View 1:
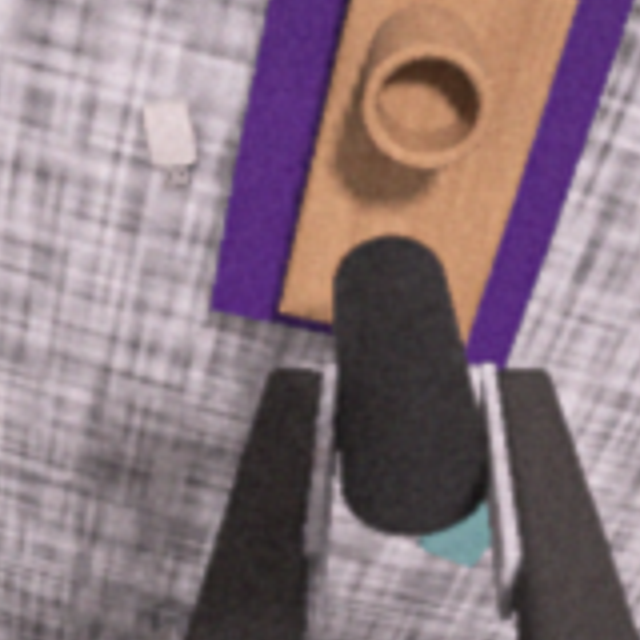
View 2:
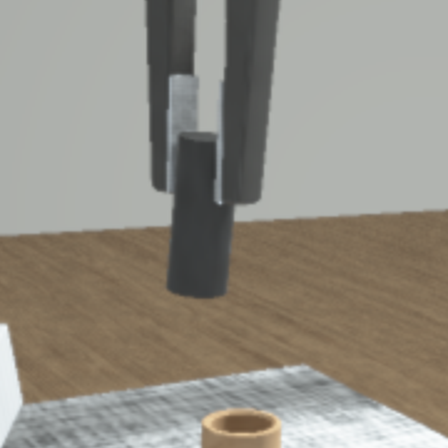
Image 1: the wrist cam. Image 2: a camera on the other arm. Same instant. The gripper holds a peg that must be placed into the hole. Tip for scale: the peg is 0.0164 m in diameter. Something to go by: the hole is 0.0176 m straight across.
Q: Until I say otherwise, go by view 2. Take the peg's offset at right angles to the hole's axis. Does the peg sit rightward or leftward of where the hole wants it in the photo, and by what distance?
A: Leftward, 13.5 mm
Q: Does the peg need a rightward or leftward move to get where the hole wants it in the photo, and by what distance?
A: Rightward, 13.5 mm
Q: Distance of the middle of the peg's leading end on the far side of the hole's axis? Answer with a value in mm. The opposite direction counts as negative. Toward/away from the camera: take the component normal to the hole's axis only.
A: -4.7
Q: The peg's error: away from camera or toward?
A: Toward the camera.
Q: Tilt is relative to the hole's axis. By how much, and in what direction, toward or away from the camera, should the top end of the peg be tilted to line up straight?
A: 3° away from the camera
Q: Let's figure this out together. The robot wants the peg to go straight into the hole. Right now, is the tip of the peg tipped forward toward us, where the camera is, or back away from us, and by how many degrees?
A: Back away from us, 3 degrees.
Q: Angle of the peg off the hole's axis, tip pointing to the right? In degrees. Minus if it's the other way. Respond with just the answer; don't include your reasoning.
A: -3
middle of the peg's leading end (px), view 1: (389,286)
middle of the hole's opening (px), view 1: (428,108)
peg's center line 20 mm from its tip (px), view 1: (400,365)
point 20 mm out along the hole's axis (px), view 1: (431,151)
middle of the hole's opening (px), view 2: (241,421)
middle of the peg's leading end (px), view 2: (196,289)
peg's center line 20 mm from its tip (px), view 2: (203,217)
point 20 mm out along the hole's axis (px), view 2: (244,353)
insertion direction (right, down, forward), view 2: [-0.06, 0.98, 0.17]
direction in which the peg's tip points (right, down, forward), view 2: [-0.12, 0.97, 0.21]
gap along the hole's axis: 39.1 mm
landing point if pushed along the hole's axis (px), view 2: (192,427)
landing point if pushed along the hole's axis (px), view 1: (391,177)
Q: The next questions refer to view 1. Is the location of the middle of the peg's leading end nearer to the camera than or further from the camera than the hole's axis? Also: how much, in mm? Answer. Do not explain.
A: 12.6 mm further
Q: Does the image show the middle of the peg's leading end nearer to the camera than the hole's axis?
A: no
